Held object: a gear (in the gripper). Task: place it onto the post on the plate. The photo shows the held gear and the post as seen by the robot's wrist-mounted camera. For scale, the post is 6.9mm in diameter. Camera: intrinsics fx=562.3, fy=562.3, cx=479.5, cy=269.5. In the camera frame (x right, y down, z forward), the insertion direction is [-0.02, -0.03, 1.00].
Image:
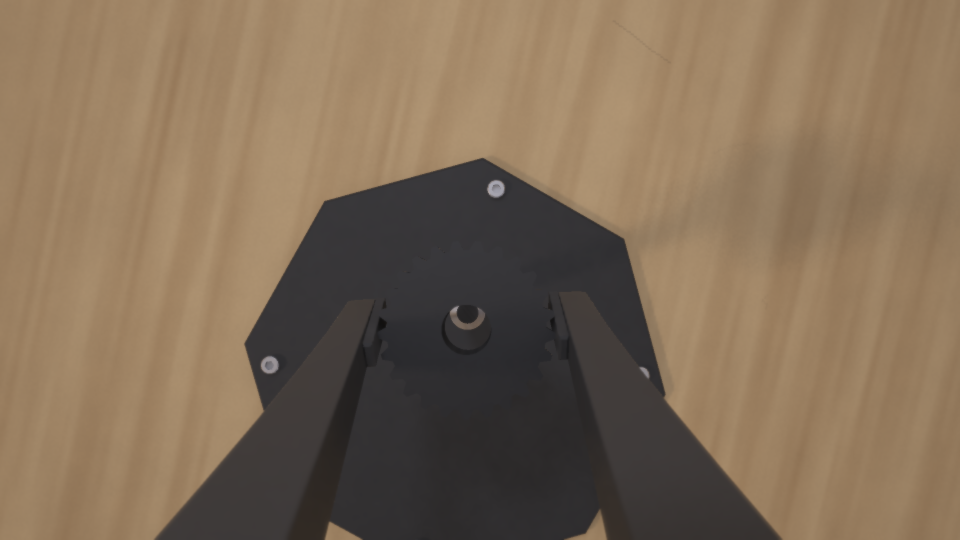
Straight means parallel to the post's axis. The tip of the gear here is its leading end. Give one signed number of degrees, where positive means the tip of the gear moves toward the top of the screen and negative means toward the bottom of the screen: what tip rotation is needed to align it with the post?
3.0

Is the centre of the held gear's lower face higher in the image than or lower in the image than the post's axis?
Lower
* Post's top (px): [467, 312]
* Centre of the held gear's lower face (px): [468, 326]
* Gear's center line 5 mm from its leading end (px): [466, 328]
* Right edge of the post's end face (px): [478, 312]
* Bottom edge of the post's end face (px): [467, 323]
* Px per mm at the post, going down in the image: 5.2
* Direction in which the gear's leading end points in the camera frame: [0.02, 0.03, 1.00]

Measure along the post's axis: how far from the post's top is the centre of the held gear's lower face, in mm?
Hard to tell when looking along the axis: probably 0 to 11 mm. A look from the side would help.
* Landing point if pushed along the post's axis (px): [468, 323]
